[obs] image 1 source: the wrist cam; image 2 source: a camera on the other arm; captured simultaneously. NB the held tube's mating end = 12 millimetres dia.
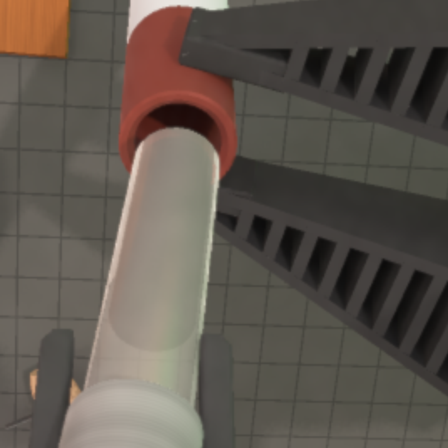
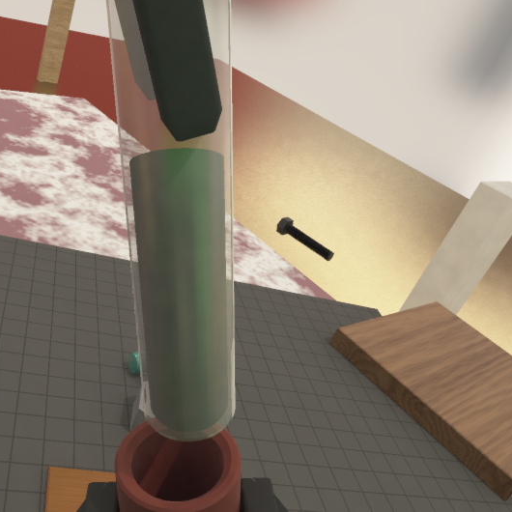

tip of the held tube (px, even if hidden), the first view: (177, 162)
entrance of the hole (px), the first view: (177, 146)
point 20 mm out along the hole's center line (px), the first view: (177, 225)
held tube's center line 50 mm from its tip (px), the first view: (136, 414)
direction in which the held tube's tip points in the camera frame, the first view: [0.11, -0.68, 0.73]
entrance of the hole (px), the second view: (177, 456)
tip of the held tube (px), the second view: (189, 412)
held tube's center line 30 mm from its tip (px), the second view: (178, 195)
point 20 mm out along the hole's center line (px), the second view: (171, 339)
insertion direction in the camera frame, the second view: [0.03, 0.88, 0.48]
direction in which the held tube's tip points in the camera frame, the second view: [0.05, 0.91, 0.41]
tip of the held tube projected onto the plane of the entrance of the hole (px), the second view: (191, 453)
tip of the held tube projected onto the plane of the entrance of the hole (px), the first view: (177, 134)
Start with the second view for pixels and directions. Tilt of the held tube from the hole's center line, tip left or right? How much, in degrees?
right, 0.7°
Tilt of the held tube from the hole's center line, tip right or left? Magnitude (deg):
right, 0.7°
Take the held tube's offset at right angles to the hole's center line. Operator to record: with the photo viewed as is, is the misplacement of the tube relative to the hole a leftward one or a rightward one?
Rightward
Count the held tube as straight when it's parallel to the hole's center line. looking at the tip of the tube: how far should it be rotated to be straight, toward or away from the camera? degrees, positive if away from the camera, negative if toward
+4.6°
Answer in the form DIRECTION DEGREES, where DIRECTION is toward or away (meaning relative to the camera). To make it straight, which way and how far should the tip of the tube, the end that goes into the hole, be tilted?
away 4.6
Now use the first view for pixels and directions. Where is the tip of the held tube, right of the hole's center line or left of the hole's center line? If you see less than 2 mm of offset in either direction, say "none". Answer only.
none
